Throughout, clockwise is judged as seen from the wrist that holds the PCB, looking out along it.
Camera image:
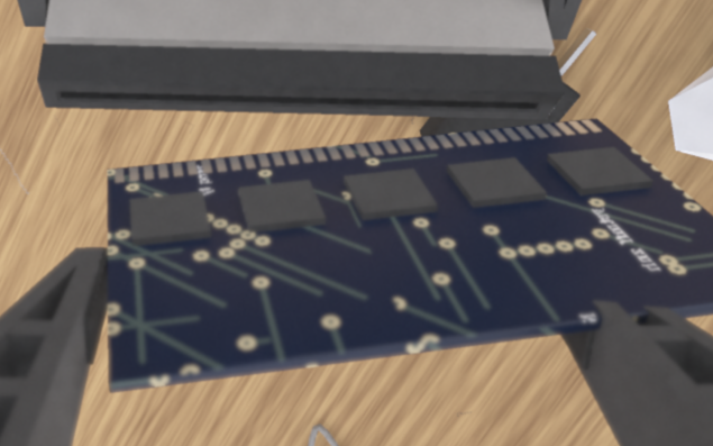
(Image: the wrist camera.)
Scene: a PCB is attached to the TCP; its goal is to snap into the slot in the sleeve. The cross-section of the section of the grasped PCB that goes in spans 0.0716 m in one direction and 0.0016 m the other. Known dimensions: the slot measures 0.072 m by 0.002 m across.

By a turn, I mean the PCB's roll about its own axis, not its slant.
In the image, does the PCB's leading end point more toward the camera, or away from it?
away
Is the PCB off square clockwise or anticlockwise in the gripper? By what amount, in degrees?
2 deg anticlockwise
